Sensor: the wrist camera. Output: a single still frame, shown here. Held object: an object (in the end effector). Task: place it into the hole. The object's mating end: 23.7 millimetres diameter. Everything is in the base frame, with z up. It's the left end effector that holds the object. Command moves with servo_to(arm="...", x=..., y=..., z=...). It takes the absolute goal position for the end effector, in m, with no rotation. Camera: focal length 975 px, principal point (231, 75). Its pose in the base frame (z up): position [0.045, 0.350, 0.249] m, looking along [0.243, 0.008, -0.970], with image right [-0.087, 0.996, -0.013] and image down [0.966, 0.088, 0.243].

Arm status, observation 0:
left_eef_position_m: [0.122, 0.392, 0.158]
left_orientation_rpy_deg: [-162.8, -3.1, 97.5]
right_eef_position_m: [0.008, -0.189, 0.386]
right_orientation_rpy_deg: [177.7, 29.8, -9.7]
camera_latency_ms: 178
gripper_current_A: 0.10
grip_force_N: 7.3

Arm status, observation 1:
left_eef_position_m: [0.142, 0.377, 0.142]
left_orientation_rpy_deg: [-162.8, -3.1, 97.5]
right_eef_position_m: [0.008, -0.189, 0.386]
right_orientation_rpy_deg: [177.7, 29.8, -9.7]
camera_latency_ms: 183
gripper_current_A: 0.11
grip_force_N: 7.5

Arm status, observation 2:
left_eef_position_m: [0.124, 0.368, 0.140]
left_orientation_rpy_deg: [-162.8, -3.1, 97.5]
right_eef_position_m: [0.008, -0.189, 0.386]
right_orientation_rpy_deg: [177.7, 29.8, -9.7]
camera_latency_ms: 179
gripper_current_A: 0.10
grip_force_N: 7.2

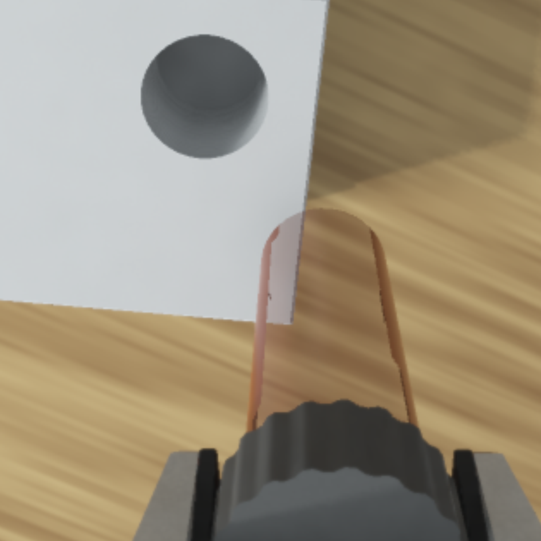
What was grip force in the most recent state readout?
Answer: 7.2 N
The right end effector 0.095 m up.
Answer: servo_to(arm="right", x=0.008, y=-0.189, z=0.481)
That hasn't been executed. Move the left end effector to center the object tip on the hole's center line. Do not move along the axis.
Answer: servo_to(arm="left", x=0.096, y=0.343, z=0.140)
